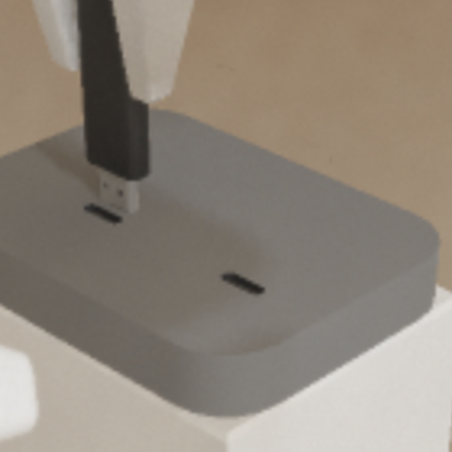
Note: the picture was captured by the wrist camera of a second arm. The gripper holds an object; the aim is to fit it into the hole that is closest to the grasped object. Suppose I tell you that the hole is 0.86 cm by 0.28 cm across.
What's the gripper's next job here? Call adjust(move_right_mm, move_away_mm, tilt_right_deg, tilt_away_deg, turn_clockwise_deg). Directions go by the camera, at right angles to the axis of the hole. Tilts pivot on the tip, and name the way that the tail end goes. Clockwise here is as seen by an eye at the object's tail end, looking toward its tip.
adjust(-2.8, -2.8, 0, 0, 0)

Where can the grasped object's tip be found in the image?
x=119, y=204

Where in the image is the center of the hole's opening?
x=103, y=213

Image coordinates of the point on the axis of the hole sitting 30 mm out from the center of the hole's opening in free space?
x=94, y=42

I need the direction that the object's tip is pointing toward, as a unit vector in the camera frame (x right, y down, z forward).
[-0.02, 0.79, 0.61]

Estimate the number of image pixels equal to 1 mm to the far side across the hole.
2.8

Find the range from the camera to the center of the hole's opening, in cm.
26.9 cm

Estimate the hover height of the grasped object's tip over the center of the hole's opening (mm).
0.1 mm

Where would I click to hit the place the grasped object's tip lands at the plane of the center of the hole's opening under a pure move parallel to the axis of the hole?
x=119, y=205
